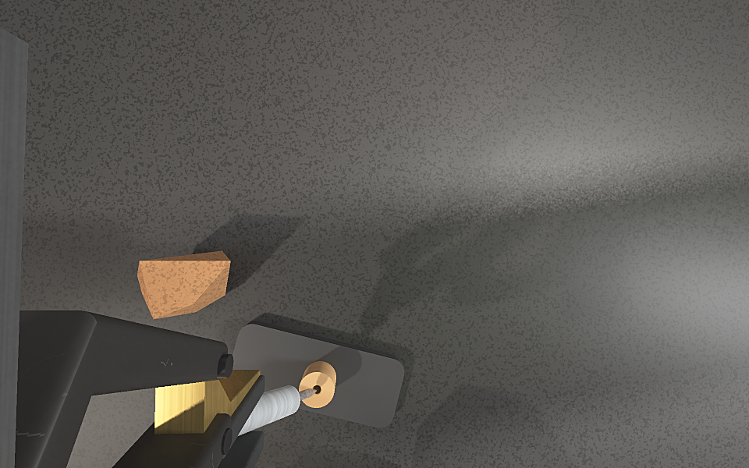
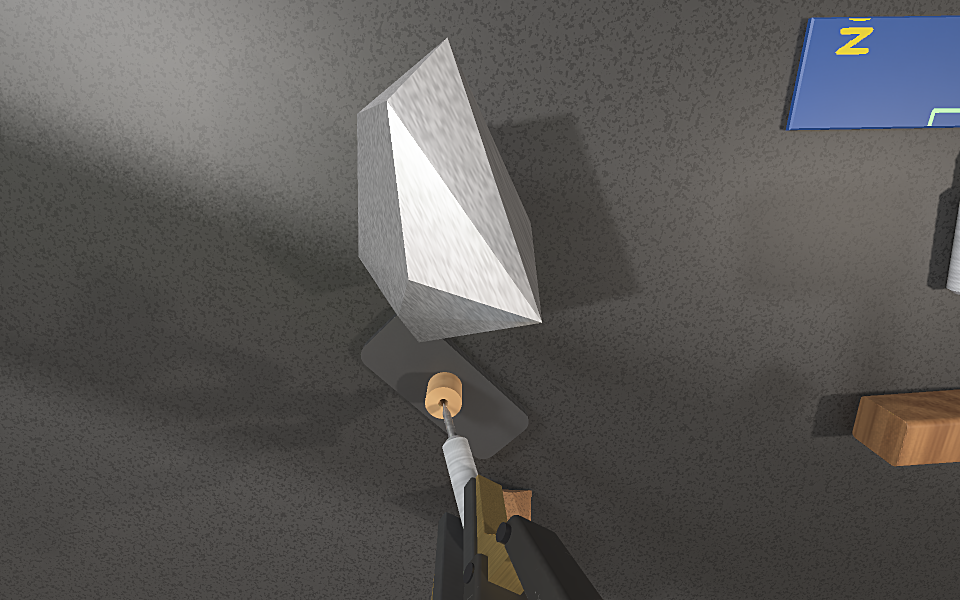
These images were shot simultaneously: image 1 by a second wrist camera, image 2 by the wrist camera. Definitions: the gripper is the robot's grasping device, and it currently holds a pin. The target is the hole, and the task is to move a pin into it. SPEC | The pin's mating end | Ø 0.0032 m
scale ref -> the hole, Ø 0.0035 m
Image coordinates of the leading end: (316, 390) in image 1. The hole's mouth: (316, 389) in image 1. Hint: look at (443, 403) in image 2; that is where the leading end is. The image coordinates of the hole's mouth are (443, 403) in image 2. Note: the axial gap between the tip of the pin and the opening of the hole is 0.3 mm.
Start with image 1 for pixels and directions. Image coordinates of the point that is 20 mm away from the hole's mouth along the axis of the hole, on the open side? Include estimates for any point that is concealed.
(309, 416)
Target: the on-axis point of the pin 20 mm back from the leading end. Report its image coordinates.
(285, 401)
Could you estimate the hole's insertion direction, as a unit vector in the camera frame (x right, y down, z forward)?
[-0.04, 0.02, 1.00]
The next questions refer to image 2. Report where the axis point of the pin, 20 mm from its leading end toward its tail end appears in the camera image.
(456, 450)
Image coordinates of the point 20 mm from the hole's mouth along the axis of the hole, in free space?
(440, 435)
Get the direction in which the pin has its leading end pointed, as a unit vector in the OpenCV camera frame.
[-0.29, -0.67, 0.69]
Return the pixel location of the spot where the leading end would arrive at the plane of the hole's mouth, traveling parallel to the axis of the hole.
(443, 403)
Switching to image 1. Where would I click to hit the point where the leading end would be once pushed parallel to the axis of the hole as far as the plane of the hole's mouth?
(316, 390)
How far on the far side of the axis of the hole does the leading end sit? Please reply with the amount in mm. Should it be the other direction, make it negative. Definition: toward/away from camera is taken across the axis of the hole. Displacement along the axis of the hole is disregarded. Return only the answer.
0.1
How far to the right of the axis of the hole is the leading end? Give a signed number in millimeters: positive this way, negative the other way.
-0.1
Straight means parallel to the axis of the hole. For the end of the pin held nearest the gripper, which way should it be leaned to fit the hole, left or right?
right
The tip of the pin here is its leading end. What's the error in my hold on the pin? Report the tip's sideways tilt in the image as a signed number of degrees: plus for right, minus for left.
29°
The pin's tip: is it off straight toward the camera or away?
Away, by 6°.
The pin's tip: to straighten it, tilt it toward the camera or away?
Toward, by 6°.
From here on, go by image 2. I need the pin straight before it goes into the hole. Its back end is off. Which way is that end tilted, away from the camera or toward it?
Away from the camera.
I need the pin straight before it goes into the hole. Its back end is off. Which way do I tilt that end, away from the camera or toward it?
Toward the camera.
